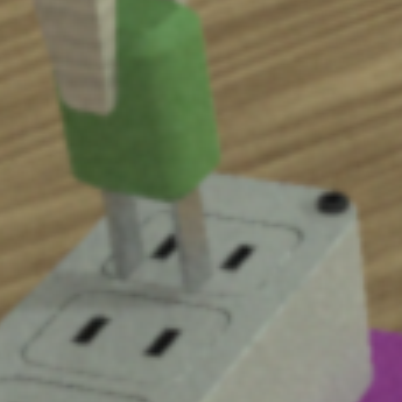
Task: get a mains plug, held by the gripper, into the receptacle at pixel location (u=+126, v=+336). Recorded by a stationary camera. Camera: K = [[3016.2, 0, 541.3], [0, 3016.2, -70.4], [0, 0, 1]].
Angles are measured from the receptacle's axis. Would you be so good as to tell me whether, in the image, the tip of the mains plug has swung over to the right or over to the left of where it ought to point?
It has swung 2° over to the right.
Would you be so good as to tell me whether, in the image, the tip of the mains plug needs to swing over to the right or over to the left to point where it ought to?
It needs to swing 2° over to the left.
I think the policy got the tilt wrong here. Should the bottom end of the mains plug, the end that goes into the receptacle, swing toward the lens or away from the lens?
toward
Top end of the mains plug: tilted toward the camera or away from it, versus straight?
Toward
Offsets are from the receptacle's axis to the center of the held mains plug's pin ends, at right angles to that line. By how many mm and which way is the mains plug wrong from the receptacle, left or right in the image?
7.1 mm right
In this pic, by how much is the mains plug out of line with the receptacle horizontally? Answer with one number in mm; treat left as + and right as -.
-7.1 mm
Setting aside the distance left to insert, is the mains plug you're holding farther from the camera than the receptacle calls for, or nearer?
Farther
